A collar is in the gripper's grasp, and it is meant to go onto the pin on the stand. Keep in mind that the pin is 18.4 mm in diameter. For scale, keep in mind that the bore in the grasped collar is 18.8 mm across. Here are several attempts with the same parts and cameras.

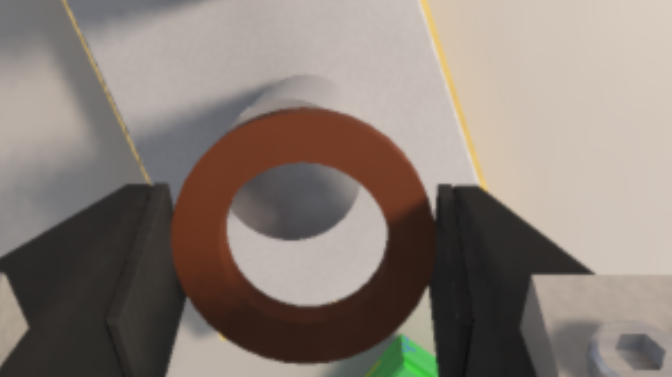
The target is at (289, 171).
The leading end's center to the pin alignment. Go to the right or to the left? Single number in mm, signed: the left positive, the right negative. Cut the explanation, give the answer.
4.2
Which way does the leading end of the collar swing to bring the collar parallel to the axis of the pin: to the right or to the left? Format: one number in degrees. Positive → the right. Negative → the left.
0
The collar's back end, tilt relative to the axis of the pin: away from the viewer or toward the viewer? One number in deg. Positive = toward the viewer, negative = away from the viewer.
0
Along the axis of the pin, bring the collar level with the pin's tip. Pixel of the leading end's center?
(311, 212)
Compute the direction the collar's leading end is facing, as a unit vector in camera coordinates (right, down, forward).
[-0.01, -0.29, 0.96]

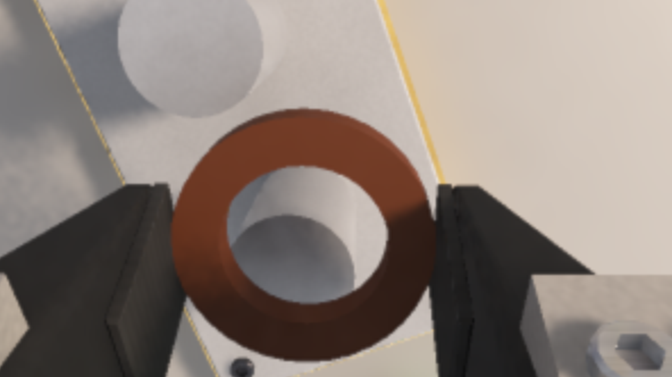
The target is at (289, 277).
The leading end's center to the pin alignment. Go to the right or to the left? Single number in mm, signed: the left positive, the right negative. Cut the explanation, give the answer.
0.9
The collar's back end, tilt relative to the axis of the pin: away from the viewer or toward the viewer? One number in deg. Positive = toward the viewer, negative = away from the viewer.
-3
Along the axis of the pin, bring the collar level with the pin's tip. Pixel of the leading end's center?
(314, 199)
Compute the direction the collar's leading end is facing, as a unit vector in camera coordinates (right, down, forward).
[-0.01, -0.35, 0.94]

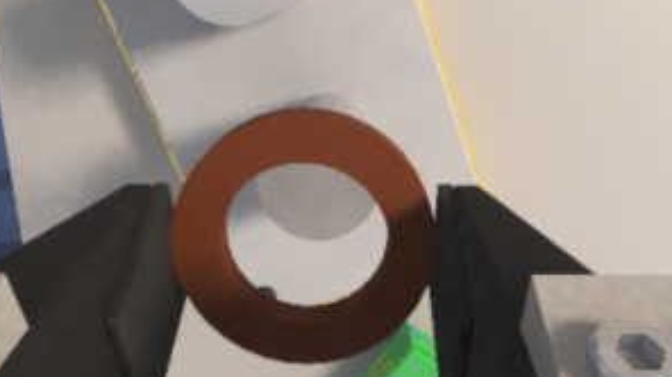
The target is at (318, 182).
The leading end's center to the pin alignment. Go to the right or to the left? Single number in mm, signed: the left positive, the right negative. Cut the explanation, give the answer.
0.0
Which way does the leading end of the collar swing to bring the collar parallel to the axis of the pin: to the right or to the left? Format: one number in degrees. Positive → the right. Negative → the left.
0
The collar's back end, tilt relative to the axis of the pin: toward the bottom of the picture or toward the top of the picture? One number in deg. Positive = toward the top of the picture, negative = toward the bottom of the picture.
0
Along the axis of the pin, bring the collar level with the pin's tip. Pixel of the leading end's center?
(318, 182)
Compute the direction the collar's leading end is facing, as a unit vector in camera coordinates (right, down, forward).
[-0.01, -0.30, 0.95]

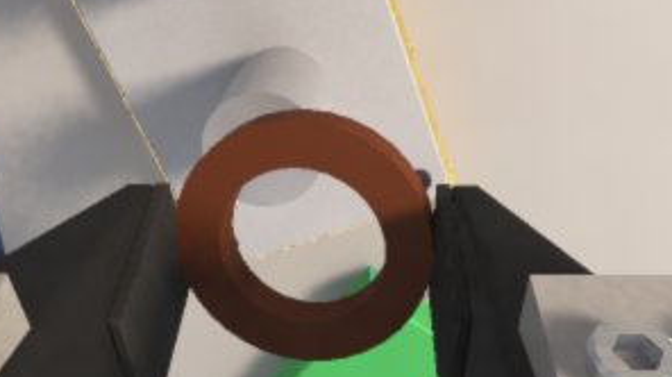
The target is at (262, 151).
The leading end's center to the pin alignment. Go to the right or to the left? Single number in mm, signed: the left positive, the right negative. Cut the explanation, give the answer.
8.6
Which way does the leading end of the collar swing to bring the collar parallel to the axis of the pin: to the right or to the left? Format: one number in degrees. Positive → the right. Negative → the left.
-9
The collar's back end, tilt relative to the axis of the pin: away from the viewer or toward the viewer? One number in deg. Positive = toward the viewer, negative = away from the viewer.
1
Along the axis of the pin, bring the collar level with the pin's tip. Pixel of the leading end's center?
(321, 152)
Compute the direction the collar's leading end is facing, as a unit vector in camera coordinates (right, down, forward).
[0.14, -0.38, 0.91]

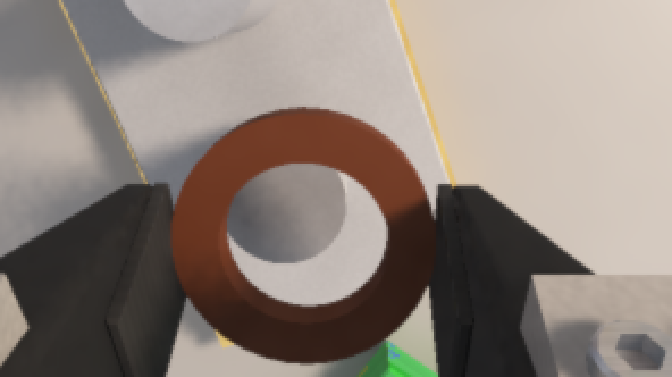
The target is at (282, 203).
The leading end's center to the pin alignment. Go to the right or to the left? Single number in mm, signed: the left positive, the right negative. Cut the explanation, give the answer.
4.1
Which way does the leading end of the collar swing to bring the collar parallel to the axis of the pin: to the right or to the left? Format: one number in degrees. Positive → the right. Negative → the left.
0
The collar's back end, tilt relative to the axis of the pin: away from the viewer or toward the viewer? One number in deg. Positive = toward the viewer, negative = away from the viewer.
0
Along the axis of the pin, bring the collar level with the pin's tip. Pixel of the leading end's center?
(316, 191)
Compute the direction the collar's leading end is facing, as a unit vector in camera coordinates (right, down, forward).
[-0.01, -0.30, 0.95]

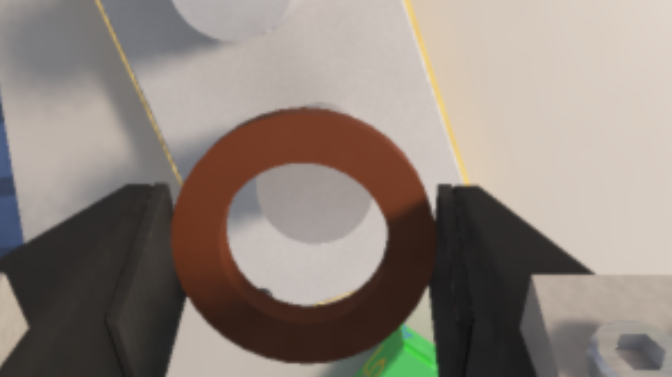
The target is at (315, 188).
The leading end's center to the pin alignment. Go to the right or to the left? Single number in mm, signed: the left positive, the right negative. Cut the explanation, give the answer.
0.3
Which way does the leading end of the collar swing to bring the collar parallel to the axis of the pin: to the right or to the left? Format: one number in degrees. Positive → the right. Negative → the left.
-1
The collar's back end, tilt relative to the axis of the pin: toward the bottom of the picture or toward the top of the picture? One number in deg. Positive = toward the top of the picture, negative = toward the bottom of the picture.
0
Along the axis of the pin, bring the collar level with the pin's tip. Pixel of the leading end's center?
(316, 175)
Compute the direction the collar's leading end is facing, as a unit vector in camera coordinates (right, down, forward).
[-0.01, -0.30, 0.95]

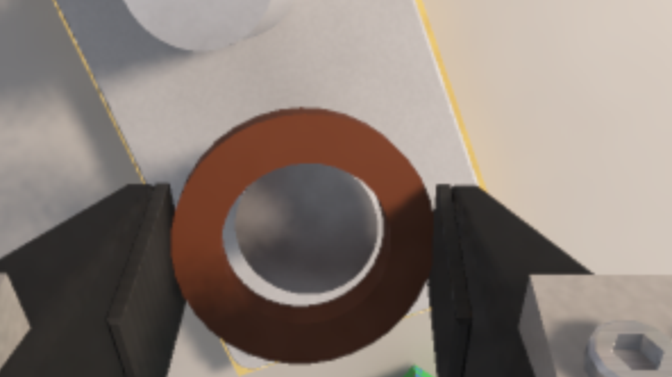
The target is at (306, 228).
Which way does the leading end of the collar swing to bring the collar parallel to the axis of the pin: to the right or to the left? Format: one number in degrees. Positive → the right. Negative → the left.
9
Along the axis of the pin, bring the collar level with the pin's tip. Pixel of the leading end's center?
(308, 213)
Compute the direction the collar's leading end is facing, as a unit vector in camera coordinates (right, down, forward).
[-0.16, -0.31, 0.94]

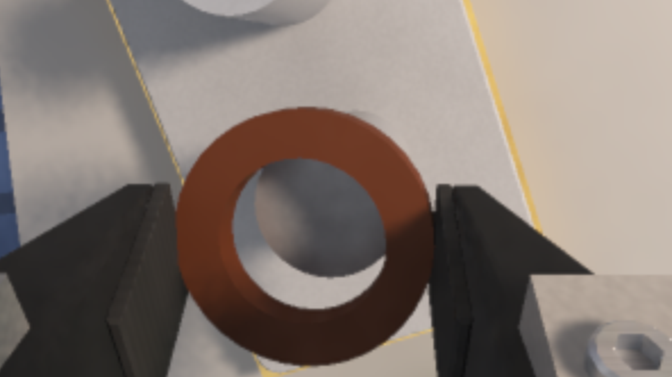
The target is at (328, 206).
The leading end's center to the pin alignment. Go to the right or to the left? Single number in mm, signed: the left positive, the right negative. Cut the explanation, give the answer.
-1.6
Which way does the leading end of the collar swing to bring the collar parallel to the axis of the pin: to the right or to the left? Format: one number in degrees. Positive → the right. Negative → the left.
-2
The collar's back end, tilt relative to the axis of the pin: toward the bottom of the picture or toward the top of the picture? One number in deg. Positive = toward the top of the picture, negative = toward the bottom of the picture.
1
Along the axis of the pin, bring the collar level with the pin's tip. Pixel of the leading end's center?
(316, 224)
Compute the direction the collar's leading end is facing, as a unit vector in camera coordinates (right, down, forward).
[0.12, -0.21, 0.97]
